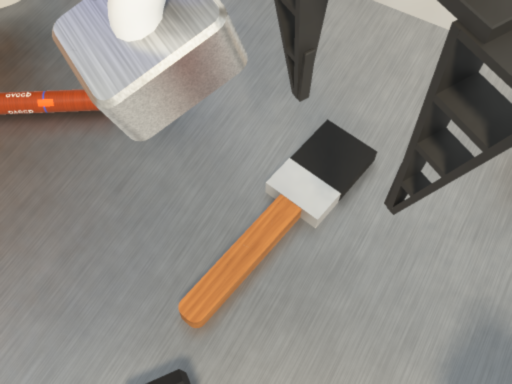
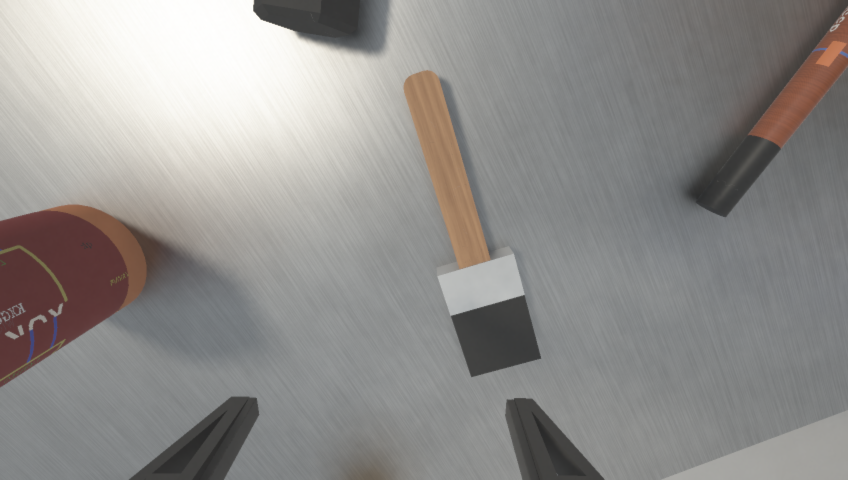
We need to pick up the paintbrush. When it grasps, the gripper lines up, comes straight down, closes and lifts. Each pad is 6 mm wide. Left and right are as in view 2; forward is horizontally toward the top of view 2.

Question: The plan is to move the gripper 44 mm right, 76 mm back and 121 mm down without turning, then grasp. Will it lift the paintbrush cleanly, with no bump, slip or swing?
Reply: No.

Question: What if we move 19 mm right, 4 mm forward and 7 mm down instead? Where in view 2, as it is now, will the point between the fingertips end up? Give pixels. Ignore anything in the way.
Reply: (452, 374)

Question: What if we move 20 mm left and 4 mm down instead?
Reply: (308, 395)

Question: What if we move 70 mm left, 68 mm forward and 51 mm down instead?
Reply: (179, 127)
